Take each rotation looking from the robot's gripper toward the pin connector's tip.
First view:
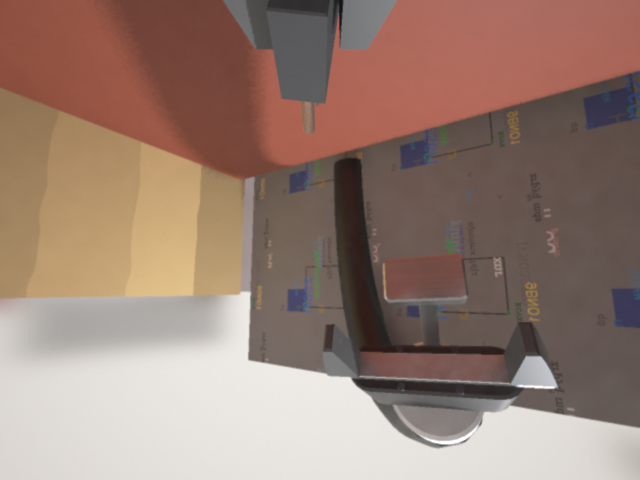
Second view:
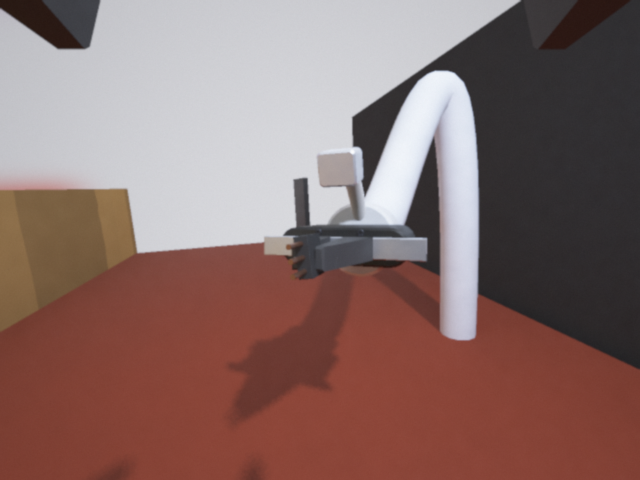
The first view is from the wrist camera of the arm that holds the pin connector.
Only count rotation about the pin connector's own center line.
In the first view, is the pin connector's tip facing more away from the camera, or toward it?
away

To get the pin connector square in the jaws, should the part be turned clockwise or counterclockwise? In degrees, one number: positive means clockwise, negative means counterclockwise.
-7

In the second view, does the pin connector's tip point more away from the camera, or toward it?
toward
